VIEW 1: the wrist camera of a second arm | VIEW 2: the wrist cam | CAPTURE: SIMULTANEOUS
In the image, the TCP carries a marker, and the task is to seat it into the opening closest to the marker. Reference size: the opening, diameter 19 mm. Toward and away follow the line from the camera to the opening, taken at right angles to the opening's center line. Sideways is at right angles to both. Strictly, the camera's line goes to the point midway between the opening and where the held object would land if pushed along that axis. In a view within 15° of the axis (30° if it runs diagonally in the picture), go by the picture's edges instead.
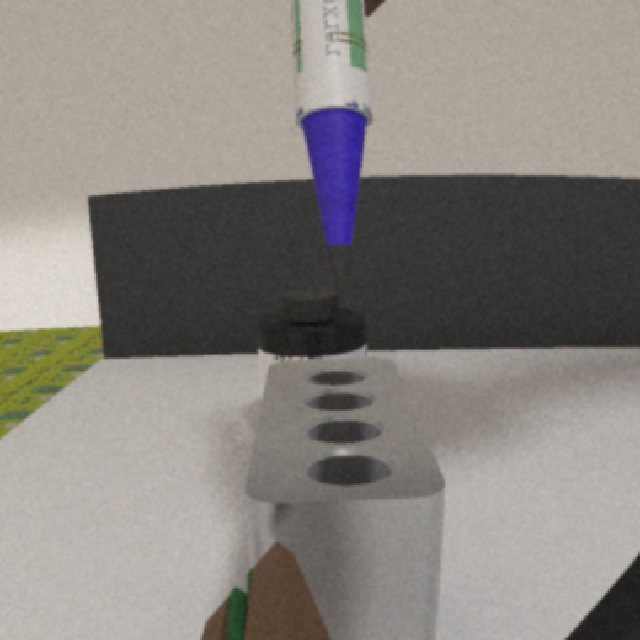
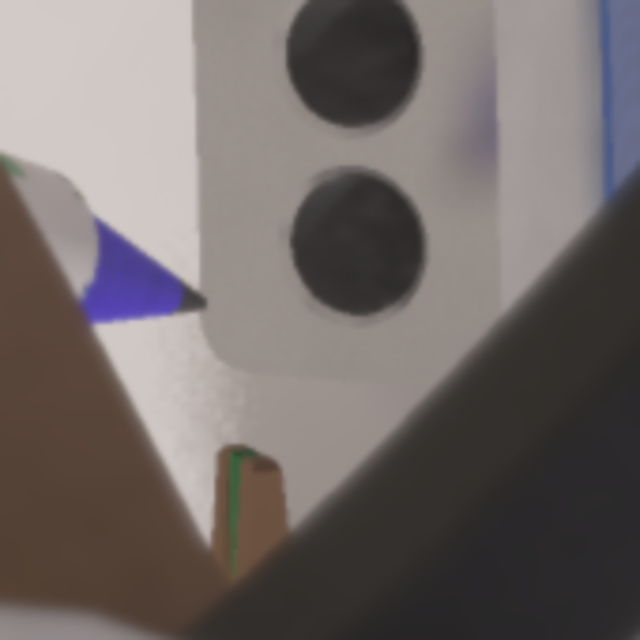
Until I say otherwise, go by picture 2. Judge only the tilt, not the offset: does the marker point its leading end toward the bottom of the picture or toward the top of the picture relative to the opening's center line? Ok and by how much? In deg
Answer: Down, 16°
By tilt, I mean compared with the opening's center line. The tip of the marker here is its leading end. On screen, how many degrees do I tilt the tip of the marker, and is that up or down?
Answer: 16°, up
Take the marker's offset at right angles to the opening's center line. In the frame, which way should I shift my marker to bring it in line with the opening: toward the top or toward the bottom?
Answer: bottom
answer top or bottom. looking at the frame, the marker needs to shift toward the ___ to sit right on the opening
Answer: bottom
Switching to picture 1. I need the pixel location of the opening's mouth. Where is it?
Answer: (348, 466)
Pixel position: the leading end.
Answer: (340, 291)
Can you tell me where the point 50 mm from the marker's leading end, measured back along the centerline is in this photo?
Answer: (332, 77)
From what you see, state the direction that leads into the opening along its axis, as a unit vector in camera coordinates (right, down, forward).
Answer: [0.07, 0.95, 0.30]
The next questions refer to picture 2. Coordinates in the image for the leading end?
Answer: (200, 303)
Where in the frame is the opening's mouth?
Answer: (351, 246)
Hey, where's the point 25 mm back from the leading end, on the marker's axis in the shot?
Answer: (90, 274)
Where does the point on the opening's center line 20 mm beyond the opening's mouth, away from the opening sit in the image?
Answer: (284, 277)
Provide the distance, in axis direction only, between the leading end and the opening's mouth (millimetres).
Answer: 40.0 mm
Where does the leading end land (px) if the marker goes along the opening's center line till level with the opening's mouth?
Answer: (347, 240)
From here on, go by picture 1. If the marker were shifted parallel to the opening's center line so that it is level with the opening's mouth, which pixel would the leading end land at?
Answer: (345, 464)
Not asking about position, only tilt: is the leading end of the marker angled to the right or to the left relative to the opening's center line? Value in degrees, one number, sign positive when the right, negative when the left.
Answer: -1
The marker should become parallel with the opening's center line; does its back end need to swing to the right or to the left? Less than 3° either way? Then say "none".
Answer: none
